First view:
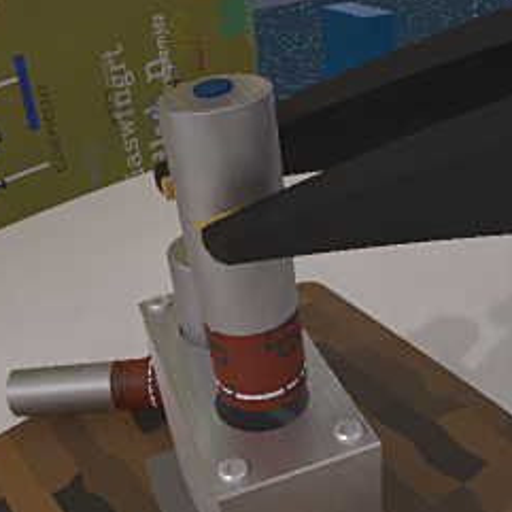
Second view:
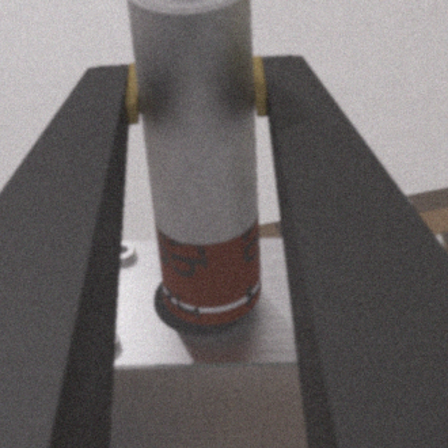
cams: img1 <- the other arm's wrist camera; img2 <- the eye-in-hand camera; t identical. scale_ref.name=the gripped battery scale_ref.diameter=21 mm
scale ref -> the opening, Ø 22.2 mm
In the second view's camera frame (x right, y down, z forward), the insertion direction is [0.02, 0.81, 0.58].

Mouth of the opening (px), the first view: (261,398)
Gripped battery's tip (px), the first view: (262,380)
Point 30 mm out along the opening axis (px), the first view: (247,291)
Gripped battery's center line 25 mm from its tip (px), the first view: (247,292)
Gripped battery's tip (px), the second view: (212,290)
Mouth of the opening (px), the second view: (204,296)
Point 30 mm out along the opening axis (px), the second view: (194,189)
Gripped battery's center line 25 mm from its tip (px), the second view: (205,197)
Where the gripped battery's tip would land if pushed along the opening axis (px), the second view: (213,301)
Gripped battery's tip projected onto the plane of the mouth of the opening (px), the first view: (264,391)

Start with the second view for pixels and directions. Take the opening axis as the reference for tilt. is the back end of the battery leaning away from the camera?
yes

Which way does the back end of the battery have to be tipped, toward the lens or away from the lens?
Toward the lens

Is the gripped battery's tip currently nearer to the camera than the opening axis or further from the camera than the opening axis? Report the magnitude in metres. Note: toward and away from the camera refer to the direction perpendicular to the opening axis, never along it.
0.0016 m nearer
